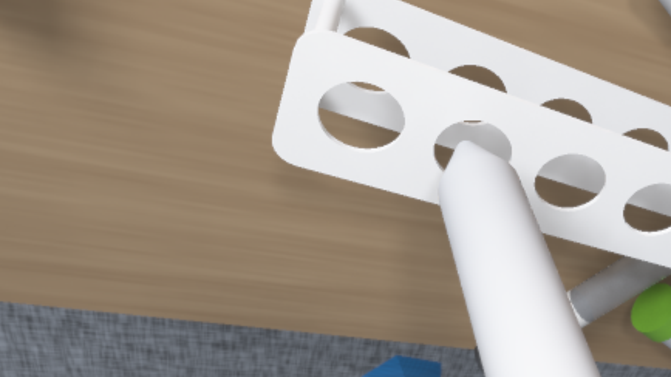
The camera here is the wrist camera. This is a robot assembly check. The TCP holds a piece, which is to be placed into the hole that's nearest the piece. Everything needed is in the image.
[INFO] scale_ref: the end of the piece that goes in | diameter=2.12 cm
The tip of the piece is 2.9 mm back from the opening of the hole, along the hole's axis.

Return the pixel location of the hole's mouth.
(473, 153)

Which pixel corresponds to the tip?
(465, 148)

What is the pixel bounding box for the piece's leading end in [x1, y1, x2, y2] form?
[456, 140, 475, 156]

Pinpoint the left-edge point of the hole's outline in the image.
(433, 152)

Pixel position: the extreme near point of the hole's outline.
(473, 120)

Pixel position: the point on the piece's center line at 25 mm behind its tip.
(484, 203)

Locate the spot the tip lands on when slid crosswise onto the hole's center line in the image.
(473, 159)

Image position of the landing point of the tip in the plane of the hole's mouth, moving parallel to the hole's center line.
(465, 142)

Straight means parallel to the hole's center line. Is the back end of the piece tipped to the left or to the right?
right

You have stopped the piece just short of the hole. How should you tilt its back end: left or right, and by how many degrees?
Left, 10.3°

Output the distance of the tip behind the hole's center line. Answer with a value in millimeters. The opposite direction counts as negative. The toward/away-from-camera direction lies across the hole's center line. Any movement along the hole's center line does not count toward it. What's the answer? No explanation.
-3.5

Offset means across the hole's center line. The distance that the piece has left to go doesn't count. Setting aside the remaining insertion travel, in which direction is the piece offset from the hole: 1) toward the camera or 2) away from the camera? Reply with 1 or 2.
1

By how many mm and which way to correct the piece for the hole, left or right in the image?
2.0 mm right

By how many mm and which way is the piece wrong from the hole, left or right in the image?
2.0 mm left
